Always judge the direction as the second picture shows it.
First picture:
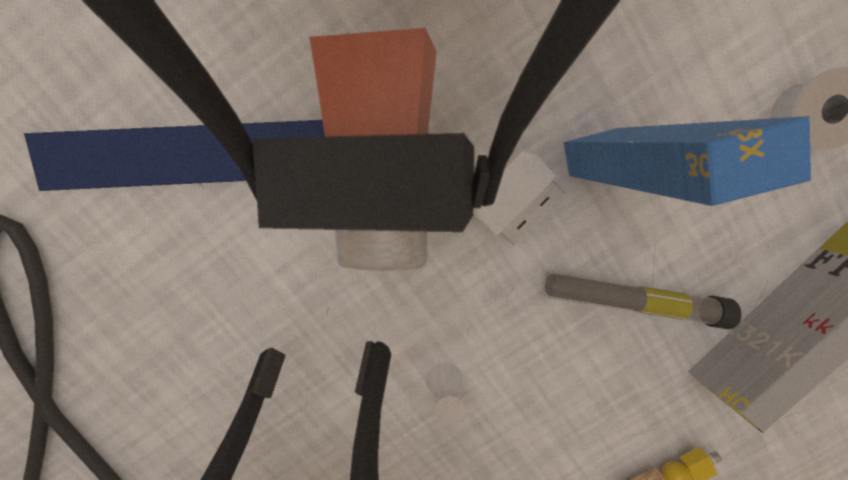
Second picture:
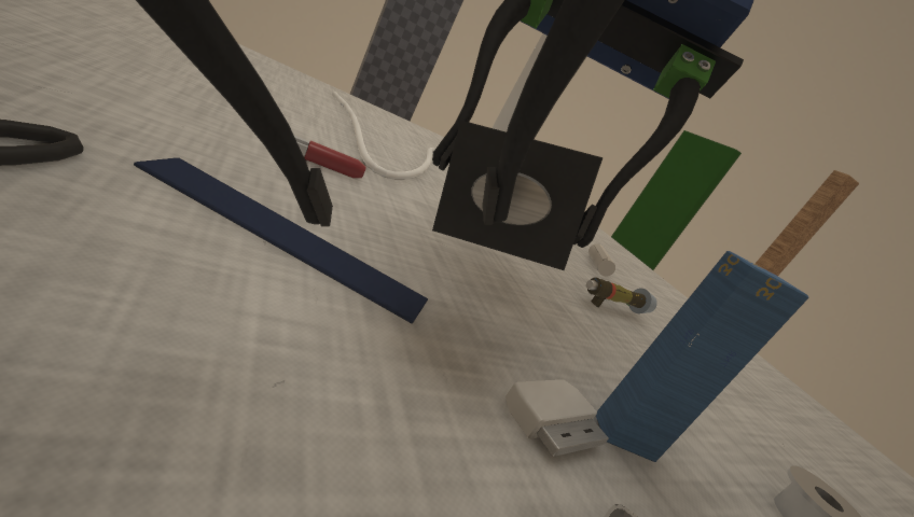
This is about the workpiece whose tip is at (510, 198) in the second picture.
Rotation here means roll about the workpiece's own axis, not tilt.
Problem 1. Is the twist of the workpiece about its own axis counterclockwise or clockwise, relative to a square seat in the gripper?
counterclockwise
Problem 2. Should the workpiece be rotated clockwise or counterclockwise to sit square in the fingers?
clockwise
